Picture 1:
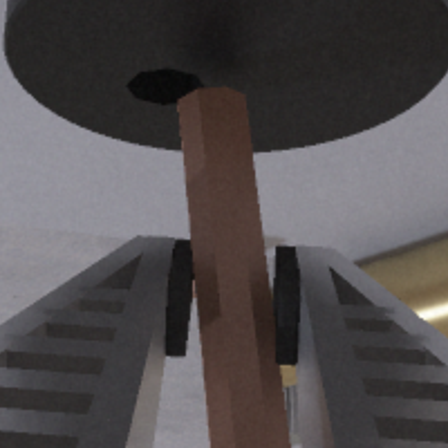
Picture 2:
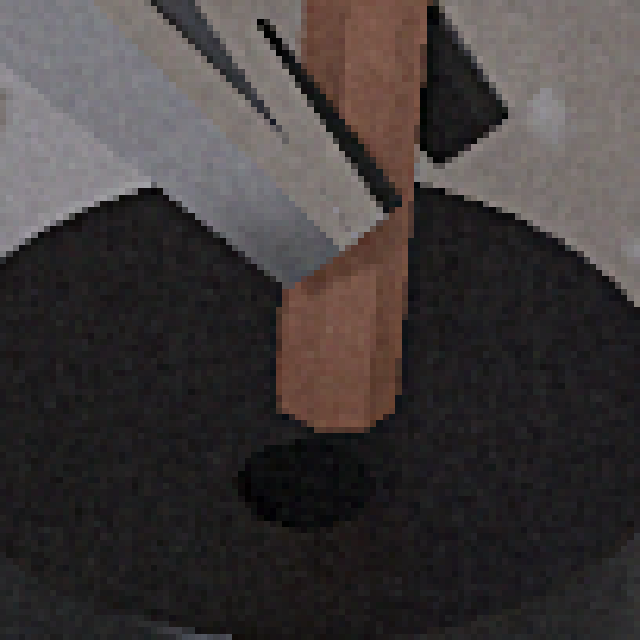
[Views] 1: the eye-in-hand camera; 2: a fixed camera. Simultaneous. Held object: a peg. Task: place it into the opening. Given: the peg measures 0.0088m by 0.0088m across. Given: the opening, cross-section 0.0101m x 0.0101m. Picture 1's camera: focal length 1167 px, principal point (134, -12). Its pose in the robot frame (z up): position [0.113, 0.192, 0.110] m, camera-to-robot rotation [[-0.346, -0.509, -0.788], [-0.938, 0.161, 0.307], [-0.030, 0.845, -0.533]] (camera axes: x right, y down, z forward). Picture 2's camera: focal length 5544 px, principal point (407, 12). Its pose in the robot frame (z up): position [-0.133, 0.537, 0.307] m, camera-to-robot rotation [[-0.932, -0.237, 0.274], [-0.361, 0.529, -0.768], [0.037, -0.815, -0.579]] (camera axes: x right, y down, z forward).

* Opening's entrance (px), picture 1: (165, 87)
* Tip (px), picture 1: (211, 104)
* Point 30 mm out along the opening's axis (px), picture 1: (161, 306)
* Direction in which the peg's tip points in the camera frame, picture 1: [-0.06, -0.82, 0.56]
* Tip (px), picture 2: (335, 396)
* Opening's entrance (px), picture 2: (304, 484)
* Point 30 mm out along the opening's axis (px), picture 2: (315, 165)
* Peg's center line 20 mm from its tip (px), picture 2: (352, 172)
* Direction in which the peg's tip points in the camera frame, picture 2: [-0.07, 0.86, 0.50]
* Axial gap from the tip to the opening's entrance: 3.6 mm
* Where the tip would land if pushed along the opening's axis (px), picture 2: (334, 432)
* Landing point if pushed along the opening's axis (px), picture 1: (211, 79)

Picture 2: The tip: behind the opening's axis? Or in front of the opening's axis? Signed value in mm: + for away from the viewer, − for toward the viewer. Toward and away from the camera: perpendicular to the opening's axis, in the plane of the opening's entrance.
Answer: +6.2

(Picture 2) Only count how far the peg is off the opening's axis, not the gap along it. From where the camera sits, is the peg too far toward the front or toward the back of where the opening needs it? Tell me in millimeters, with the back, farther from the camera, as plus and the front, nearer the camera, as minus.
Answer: +6.2 mm

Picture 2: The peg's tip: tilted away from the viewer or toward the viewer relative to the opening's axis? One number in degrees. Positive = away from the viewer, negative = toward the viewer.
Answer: -5

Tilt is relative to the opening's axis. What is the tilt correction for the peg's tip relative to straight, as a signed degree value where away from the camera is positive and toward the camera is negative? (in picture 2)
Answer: +5°

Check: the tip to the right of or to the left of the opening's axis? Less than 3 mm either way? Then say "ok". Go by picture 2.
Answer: ok
